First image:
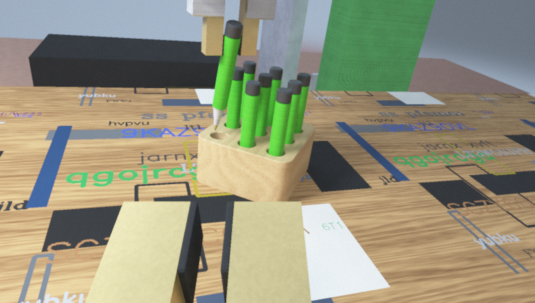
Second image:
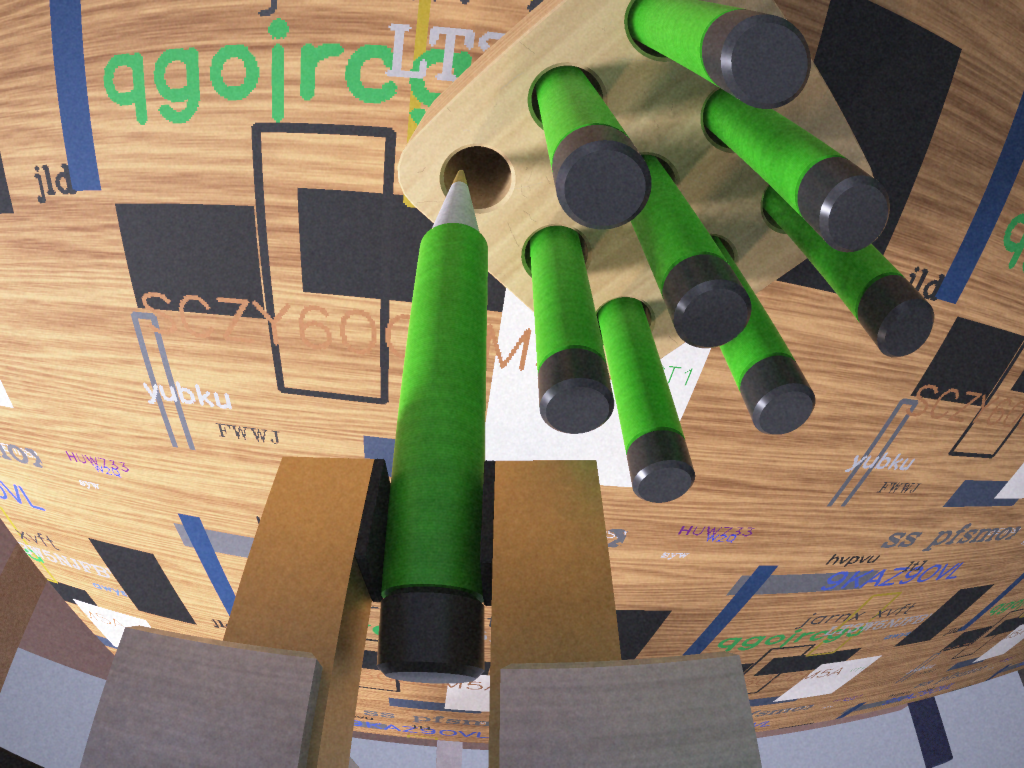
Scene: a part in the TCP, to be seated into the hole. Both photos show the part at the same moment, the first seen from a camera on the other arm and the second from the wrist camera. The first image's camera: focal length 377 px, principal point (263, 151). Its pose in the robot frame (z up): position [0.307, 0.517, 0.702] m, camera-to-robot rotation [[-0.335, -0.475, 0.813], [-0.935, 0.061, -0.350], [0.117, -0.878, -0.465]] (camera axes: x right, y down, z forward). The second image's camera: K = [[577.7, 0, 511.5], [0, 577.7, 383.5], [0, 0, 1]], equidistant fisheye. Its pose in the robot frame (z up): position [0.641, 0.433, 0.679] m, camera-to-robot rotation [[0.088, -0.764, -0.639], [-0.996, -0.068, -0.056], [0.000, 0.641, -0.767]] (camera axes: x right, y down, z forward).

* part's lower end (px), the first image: (215, 130)
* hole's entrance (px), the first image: (219, 135)
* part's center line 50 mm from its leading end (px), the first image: (224, 81)
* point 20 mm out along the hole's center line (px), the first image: (220, 114)
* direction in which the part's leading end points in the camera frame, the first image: [-0.23, 0.74, 0.63]
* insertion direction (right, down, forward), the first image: [-0.12, 0.88, 0.46]
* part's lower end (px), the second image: (461, 172)
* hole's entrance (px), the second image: (477, 179)
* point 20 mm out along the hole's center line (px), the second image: (471, 213)
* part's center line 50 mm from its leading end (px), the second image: (446, 349)
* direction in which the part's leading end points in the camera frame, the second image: [-0.02, -0.80, 0.59]
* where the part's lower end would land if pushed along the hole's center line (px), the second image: (462, 166)
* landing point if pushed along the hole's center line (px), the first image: (214, 134)
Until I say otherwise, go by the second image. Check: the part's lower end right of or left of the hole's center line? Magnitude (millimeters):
left, 3.8 mm
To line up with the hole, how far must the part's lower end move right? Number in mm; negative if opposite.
3.8
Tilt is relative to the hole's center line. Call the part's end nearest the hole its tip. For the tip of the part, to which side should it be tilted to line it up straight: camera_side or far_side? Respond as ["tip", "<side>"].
["tip", "far_side"]
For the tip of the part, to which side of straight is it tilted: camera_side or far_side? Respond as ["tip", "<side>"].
["tip", "camera_side"]
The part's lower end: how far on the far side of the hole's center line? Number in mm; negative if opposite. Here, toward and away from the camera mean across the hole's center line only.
-2.3
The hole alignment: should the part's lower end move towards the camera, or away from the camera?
away
